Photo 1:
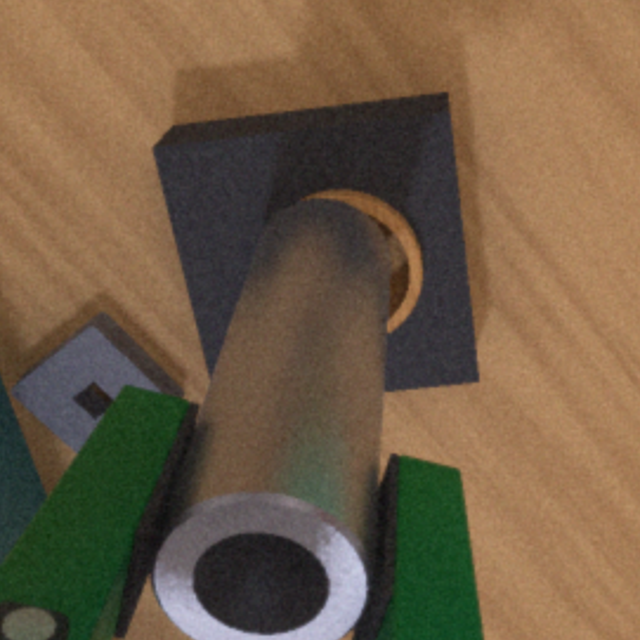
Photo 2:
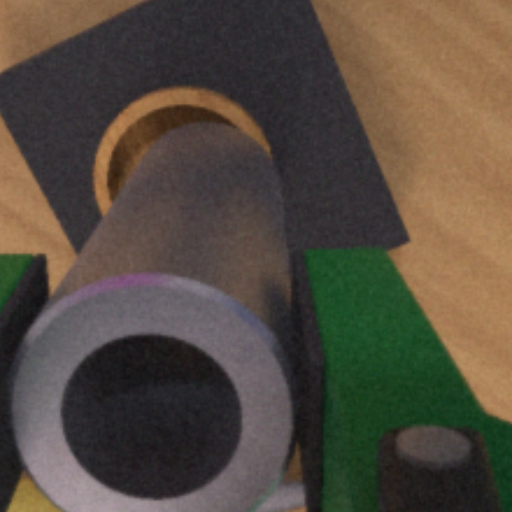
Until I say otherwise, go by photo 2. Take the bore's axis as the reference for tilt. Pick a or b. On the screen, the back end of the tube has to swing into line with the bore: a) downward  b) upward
a

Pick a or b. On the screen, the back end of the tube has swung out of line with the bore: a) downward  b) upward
b

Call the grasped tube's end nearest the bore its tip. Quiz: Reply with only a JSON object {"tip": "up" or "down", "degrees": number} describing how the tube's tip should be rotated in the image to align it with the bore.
{"tip": "up", "degrees": 2.9}

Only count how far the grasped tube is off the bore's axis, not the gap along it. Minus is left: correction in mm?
-4 mm

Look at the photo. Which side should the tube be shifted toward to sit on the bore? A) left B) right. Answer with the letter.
A

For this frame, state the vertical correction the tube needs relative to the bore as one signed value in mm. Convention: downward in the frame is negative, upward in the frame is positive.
+2 mm

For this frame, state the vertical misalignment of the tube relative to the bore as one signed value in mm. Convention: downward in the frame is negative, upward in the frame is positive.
-2 mm
